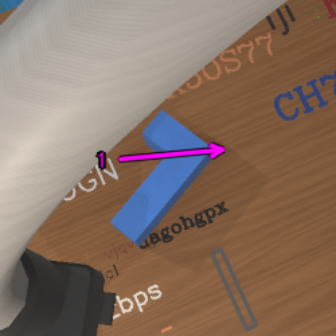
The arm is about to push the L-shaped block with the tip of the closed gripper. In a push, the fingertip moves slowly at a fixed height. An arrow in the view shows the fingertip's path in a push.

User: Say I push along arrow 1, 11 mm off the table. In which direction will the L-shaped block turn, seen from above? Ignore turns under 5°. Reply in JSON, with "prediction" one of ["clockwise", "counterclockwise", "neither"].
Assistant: {"prediction": "clockwise"}

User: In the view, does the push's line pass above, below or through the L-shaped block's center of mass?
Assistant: Above it

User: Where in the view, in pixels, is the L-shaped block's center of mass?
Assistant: [163, 177]

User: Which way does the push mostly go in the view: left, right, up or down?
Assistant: right

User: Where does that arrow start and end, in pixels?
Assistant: From [120, 159] to [222, 149]
